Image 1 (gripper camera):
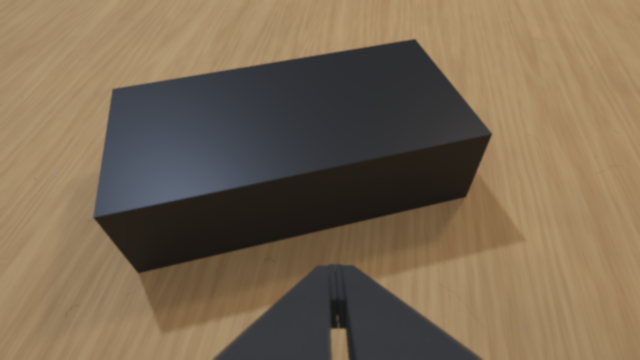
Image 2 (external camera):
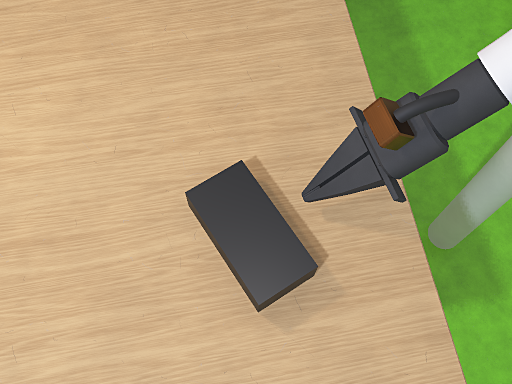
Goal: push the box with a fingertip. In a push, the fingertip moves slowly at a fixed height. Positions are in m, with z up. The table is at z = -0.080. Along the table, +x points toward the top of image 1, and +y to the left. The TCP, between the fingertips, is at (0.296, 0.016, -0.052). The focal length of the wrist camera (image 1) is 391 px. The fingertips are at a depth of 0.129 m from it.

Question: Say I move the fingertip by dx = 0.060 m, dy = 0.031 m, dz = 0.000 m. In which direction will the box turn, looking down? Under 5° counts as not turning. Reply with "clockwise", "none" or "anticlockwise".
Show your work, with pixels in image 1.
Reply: The push goes from (335, 276) to (260, 149).
In image 1, it goes mostly up.
The center of mass is at (291, 143). Projected to the push's height, it's at (289, 130).
The push's line passes left of the center of mass.
Pushing up, left of the center of mass, turns it clockwise.
Answer: clockwise
